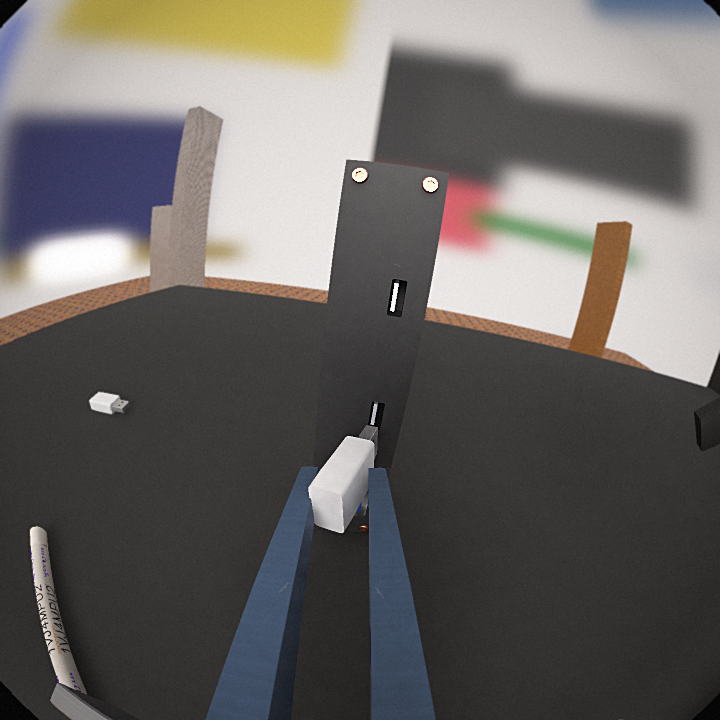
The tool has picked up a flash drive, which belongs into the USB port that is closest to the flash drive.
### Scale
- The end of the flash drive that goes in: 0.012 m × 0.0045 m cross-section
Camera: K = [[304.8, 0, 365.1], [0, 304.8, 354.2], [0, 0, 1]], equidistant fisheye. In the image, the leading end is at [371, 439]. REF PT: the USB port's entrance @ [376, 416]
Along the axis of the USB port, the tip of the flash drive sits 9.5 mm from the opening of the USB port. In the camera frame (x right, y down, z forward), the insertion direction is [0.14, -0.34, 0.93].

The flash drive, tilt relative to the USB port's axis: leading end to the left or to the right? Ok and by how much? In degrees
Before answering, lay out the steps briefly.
Leading end at [371, 439]
30 mm back along its center line: [338, 492]
If it were straight, that would be at [359, 498]
The difference has a component of 21.6 px to the left
At about 3.48 px/mm, that's 21.6 / 3.48 = 6.2 mm
Its rear end leans asin(6.2 / 30) = 12° that way, so its leading end points to the right
So: Right, 12 degrees
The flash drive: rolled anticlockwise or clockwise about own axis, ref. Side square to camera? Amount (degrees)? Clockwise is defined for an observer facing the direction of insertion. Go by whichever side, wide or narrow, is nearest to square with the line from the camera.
Anticlockwise, 24 degrees
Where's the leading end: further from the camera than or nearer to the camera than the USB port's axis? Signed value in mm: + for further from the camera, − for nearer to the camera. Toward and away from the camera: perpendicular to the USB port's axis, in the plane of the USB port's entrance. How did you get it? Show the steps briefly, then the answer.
Leading end at [371, 439], USB port at [376, 416]
Gap along the axis ≈ 9.5 mm
Pushed straight in, it lands at [374, 425]
Its miss has a component of 9.4 px further from the camera
Scale that way ≈ 2.15 px/mm
Offset = 9.4 / 2.15 = 4.4 mm
So: 4.4
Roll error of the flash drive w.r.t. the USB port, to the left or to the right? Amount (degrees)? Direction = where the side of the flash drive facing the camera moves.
Left, 8 degrees
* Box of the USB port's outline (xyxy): [367, 401, 385, 430]
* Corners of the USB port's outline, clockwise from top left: [372, 401], [385, 403], [379, 430], [367, 428]
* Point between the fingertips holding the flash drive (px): [343, 474]
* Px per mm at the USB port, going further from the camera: 2.2
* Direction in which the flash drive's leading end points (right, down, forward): [0.34, -0.30, 0.89]
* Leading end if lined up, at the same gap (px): [373, 429]
